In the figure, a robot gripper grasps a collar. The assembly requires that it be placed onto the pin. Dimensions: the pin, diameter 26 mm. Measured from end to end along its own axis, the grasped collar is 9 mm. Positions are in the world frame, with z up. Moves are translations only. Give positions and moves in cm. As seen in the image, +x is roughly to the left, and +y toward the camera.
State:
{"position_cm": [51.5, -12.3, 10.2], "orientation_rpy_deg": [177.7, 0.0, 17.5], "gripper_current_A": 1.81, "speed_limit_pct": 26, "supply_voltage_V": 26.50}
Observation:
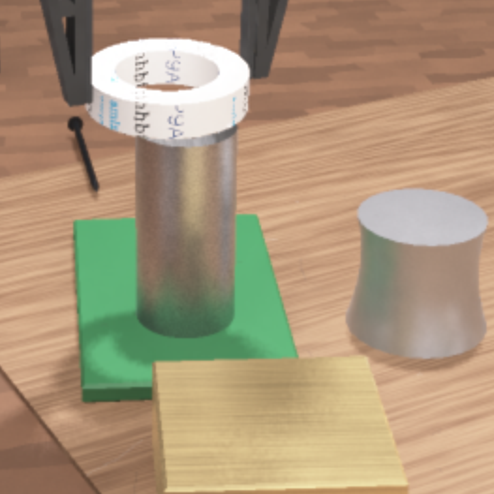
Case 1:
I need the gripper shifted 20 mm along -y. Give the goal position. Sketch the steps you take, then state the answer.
Now at [51.5, -12.3, 10.2]
Move by [0.0, -2.0, 0.0]
x: 51.5 + 0.0 = 51.5
y: -12.3 - 2.0 = -14.3
z: 10.2 + 0.0 = 10.2
Answer: [51.5, -14.3, 10.2]
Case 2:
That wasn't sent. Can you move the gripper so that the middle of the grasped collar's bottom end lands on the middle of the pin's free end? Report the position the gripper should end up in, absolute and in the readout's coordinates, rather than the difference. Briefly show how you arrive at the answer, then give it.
Now at [51.5, -12.3, 10.2]
Move by [-0.5, -0.4, -0.8]
x: 51.5 - 0.5 = 51.0
y: -12.3 - 0.4 = -12.7
z: 10.2 - 0.8 = 9.4
Answer: [51.0, -12.7, 9.4]
